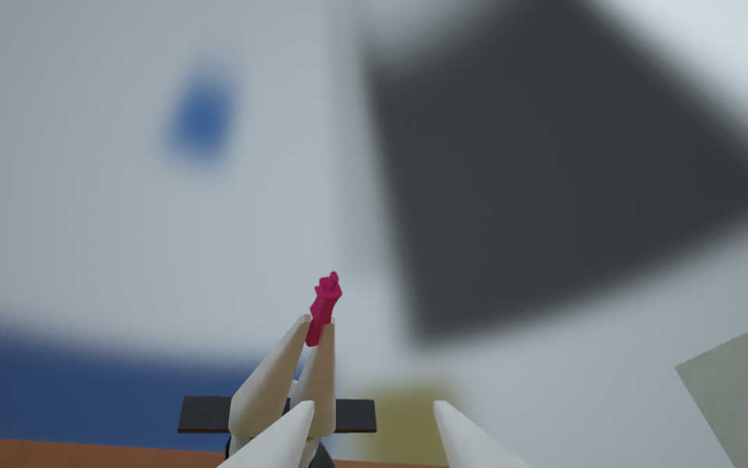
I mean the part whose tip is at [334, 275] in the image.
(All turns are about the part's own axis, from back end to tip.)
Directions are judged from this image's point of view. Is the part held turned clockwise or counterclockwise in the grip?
Counterclockwise

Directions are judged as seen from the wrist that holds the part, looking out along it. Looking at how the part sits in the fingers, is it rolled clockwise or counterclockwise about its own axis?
Clockwise

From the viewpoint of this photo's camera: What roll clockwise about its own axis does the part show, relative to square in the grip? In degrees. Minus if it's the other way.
-17

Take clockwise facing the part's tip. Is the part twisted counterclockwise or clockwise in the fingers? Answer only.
Counterclockwise
